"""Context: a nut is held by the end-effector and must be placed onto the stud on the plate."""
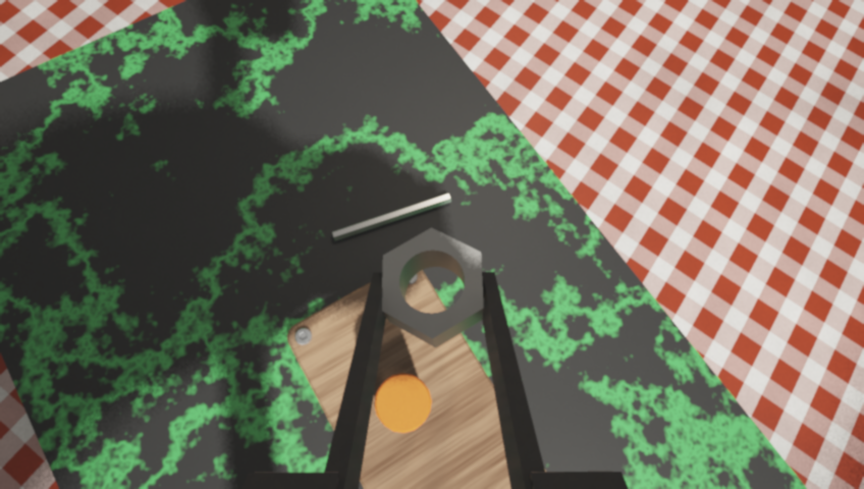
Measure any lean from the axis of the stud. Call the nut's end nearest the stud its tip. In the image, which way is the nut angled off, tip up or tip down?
Tip down
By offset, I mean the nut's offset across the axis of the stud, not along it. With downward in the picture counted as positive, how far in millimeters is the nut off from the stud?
-28.6 mm
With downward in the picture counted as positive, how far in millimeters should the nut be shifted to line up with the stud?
+28.6 mm
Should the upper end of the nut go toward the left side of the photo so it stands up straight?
No
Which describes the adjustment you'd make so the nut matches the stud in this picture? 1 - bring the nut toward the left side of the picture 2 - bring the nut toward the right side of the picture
1
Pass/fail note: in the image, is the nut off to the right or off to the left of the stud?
Off to the right
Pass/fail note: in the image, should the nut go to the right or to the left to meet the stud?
To the left
